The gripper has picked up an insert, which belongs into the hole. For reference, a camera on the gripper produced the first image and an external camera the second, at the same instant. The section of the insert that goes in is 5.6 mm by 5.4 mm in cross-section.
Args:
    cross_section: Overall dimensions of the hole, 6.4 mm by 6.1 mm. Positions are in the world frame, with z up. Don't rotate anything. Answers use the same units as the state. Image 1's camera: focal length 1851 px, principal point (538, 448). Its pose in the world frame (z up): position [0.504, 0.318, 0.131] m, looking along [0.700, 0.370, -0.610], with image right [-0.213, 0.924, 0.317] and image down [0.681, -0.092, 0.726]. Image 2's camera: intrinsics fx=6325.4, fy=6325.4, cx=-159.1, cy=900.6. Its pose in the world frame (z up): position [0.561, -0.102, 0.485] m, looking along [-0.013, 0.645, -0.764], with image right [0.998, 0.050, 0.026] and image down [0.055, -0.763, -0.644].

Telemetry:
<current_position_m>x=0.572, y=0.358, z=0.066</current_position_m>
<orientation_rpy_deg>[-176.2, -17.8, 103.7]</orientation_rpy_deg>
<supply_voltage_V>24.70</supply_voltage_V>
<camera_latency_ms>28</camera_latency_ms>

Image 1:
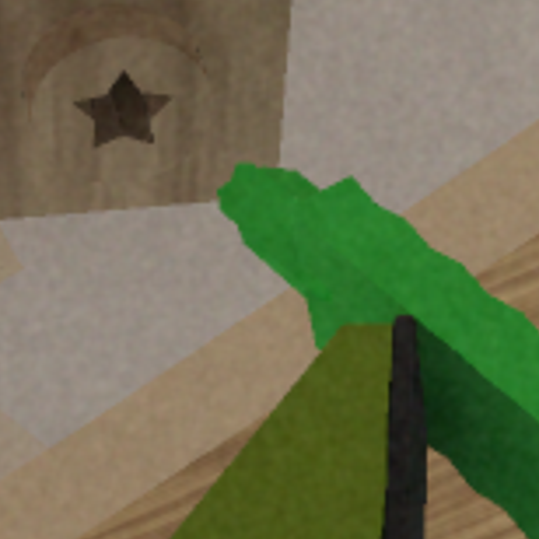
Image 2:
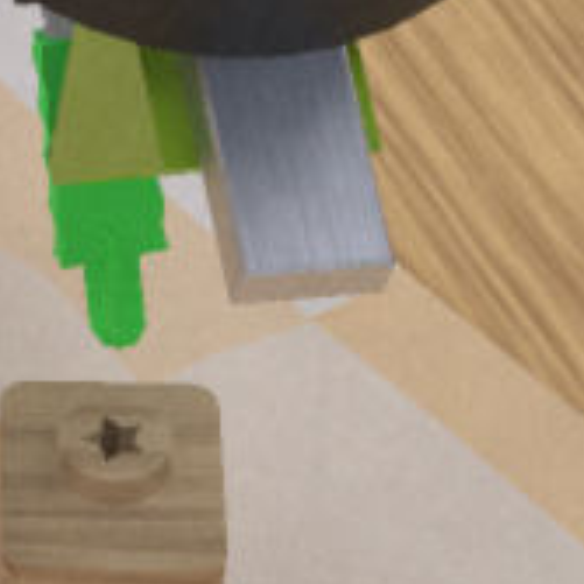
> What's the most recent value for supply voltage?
24.70 V
